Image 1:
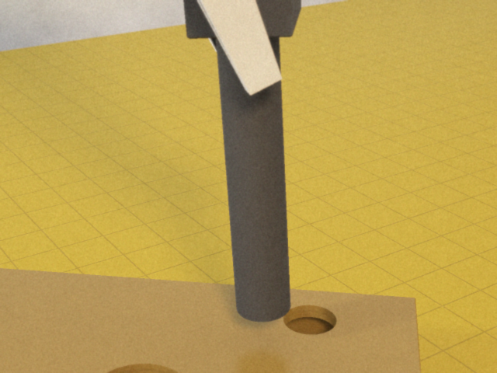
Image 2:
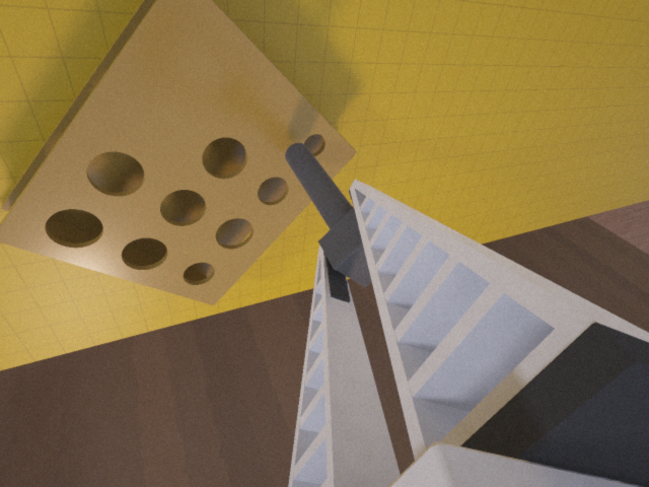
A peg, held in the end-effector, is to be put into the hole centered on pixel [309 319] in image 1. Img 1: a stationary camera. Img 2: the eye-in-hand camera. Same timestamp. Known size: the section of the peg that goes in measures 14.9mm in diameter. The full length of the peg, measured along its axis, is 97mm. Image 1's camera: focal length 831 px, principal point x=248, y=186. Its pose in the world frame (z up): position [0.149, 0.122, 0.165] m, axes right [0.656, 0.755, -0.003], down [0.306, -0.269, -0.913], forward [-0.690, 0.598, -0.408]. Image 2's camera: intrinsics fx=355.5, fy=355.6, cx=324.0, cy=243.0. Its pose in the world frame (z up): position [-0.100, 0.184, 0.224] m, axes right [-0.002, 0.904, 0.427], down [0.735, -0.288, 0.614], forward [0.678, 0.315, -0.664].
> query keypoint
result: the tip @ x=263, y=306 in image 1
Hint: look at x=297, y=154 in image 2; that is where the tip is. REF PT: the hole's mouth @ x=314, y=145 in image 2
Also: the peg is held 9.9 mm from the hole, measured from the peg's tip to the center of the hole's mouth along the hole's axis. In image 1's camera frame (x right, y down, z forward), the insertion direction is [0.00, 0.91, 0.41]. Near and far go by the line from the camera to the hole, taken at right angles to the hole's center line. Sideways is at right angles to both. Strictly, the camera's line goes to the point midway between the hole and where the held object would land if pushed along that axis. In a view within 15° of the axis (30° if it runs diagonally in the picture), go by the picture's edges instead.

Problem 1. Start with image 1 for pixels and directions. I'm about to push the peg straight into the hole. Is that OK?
No. Tilt the peg's tail end 3 degrees right and 2 degrees away from the camera, pivoting on its tip. Move the peg 13 mm right and 9 mm away from the camera. Then guide it straight in.
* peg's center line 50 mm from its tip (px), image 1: x=253, y=136
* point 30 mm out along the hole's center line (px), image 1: x=312, y=226
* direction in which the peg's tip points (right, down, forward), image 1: [0.06, 0.90, 0.44]
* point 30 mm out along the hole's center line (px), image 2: x=335, y=168
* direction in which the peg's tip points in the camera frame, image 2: [-0.37, -0.62, 0.69]
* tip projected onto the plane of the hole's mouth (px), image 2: x=291, y=147
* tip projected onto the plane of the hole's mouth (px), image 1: x=263, y=336
